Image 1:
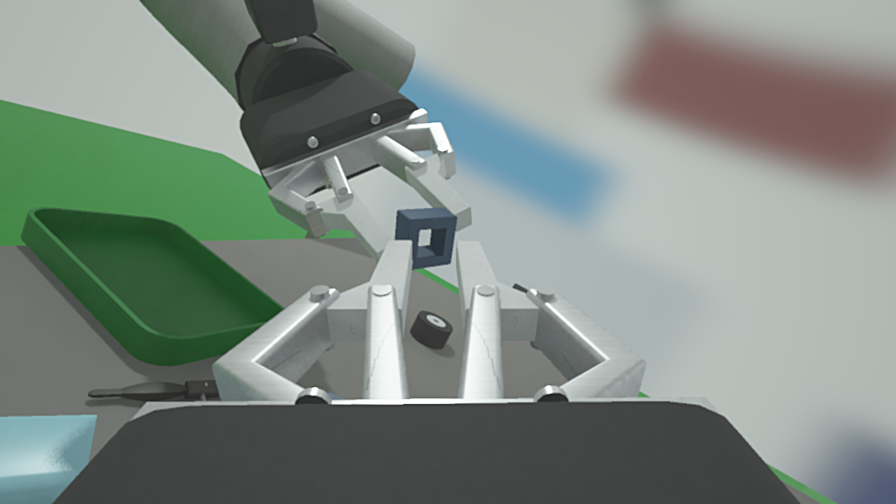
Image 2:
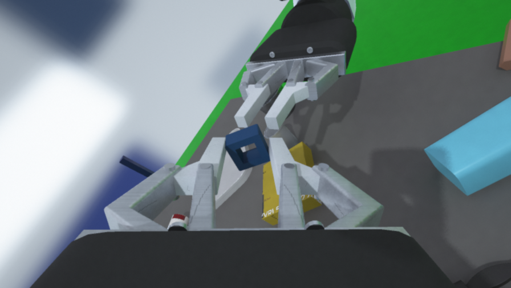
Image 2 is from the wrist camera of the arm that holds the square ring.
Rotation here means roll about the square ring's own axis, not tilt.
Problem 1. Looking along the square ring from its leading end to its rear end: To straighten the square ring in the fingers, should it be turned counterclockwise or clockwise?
Counterclockwise

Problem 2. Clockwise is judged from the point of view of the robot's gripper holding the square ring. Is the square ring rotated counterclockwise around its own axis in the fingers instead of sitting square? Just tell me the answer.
Yes

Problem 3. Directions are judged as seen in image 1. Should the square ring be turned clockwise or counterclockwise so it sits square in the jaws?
Counterclockwise

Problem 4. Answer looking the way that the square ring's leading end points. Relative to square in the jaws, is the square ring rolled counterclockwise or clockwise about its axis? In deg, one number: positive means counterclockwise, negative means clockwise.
23.1
